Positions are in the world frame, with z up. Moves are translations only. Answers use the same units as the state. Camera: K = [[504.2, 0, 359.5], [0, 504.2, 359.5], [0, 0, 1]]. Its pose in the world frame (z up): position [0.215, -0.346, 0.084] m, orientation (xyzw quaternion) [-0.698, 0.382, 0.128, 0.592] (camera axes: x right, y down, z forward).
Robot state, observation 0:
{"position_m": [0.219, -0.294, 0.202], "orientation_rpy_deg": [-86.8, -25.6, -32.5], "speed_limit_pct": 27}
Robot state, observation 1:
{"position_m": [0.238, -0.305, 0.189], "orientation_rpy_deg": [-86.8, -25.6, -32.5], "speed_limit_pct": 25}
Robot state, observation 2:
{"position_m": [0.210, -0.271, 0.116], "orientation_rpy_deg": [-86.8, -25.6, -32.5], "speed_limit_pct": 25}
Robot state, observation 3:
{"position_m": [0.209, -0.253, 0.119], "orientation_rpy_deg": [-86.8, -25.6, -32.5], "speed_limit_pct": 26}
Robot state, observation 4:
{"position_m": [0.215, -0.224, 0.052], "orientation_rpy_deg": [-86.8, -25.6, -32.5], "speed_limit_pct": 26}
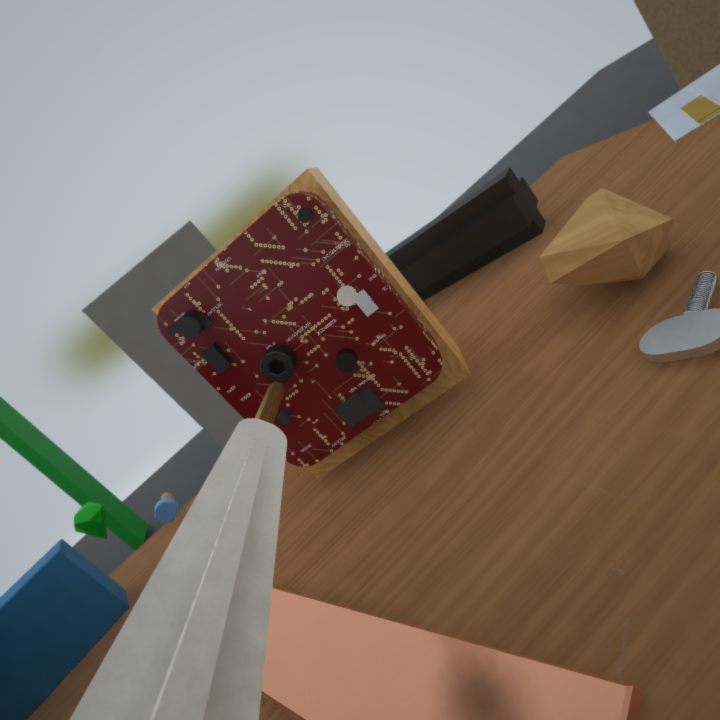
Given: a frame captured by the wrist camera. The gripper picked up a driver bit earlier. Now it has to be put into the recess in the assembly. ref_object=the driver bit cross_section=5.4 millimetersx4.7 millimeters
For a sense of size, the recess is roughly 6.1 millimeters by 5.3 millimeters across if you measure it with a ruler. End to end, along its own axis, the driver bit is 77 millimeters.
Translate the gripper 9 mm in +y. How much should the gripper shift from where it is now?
[0.000, 0.009, 0.000]
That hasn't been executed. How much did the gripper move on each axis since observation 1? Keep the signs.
[-0.023, 0.081, -0.137]
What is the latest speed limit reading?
26%
